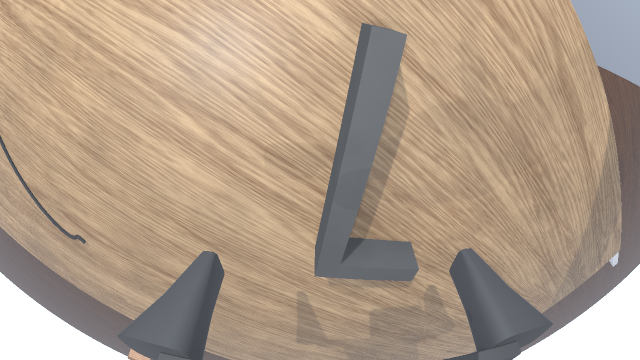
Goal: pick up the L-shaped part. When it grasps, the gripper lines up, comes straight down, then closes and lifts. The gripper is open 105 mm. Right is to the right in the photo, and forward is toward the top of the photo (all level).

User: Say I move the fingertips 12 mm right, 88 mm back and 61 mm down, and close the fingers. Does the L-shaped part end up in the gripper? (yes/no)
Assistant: no
